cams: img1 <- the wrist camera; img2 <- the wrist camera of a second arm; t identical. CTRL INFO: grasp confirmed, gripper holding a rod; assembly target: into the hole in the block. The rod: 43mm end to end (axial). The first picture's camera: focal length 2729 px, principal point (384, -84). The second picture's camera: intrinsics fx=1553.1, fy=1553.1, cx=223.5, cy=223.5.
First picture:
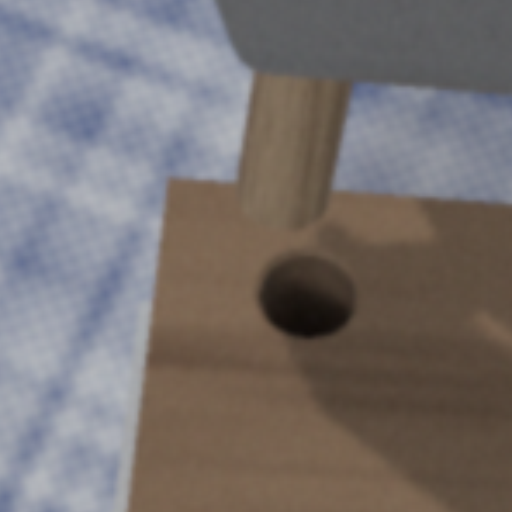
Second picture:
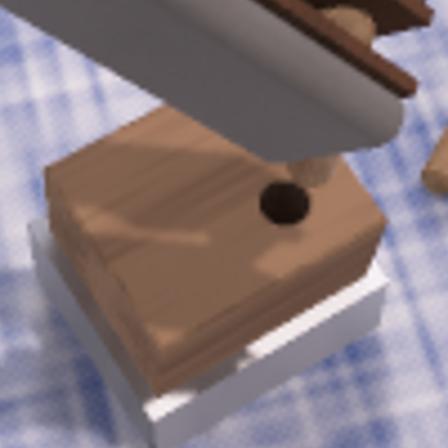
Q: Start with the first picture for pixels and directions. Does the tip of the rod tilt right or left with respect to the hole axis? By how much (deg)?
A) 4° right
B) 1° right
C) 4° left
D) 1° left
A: C

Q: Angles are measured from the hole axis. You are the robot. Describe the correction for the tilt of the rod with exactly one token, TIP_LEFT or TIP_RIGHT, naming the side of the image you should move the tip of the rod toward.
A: TIP_RIGHT

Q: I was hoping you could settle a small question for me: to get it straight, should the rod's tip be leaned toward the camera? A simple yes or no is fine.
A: No

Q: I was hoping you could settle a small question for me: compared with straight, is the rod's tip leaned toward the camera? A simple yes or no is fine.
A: Yes

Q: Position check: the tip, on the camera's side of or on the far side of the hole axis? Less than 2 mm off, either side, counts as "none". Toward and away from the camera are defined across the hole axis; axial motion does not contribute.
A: none

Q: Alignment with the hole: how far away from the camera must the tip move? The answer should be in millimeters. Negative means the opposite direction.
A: -0.8
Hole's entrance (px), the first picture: (308, 293)
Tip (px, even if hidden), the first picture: (281, 199)
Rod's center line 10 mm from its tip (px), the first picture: (298, 107)
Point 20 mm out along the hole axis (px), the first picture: (321, 129)
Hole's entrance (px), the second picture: (285, 202)
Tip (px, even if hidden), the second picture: (310, 166)
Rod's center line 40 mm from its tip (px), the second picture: (342, 38)
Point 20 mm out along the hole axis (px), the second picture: (300, 137)
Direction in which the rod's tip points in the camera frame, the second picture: [-0.03, 0.31, 0.95]
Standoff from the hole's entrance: 10.3 mm
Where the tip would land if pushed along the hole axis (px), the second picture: (302, 198)
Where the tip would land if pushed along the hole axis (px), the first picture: (276, 281)

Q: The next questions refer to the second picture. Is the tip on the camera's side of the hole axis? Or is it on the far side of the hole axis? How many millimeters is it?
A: Far side, 1.2 mm

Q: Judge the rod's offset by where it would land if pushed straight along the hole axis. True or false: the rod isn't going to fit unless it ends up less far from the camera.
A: True
